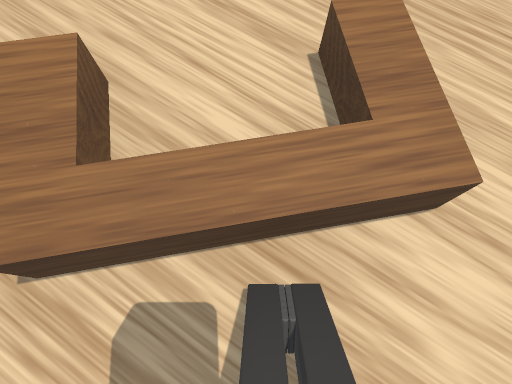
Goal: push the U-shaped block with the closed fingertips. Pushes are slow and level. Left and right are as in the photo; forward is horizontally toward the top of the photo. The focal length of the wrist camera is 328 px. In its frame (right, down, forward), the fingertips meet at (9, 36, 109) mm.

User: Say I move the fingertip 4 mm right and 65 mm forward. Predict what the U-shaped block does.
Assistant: It slides, and turns counterclockwise by about 25° (seen from above).

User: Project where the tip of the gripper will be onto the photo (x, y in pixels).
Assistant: (288, 129)

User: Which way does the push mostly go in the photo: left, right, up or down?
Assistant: up

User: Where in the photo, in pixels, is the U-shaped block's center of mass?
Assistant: (230, 152)

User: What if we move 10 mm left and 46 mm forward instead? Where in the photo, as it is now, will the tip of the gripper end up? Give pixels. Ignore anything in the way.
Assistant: (253, 171)
